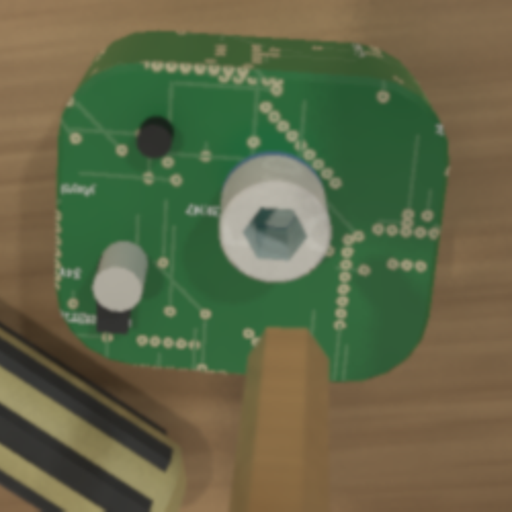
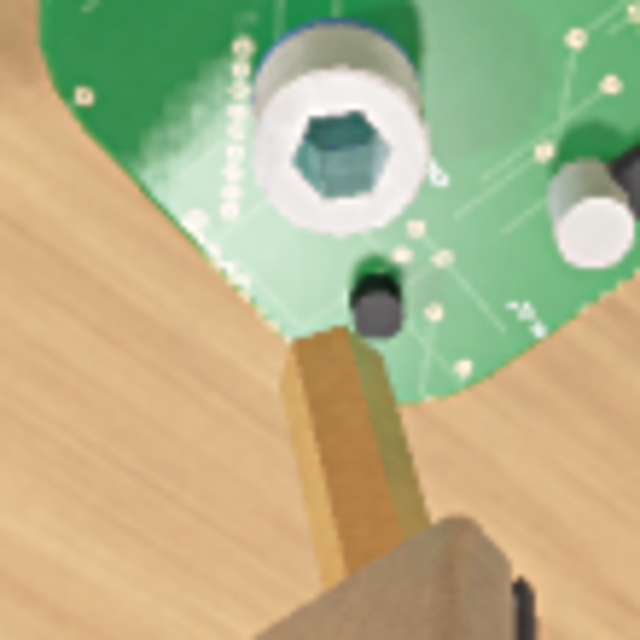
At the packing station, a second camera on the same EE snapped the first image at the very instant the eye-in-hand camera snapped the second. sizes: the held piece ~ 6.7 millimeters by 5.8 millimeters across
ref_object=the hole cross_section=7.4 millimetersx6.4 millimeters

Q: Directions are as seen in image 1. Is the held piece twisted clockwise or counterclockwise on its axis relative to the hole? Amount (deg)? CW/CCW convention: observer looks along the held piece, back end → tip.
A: 6 deg counterclockwise
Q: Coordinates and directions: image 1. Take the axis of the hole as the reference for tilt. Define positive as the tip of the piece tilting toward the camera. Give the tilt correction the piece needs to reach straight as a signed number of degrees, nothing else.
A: -3
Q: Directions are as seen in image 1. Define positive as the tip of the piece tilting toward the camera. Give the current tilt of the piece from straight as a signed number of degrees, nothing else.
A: 3
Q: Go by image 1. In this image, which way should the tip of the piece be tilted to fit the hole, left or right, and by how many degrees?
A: Left, 5 degrees
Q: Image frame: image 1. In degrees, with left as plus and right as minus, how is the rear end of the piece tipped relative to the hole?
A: +5°
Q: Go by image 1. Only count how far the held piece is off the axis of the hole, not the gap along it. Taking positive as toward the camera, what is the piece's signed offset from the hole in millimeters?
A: +2.4 mm
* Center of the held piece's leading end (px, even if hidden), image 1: (288, 354)
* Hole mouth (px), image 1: (275, 234)
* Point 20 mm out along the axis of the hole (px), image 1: (282, 339)
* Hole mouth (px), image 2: (341, 156)
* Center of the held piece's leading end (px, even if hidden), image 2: (330, 366)
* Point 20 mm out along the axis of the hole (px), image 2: (357, 299)
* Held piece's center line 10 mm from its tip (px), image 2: (353, 461)
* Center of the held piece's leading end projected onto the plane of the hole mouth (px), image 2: (314, 175)
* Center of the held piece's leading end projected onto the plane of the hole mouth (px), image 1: (277, 214)
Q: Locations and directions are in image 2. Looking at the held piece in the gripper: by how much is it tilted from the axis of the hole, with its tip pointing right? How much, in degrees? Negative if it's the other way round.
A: -5
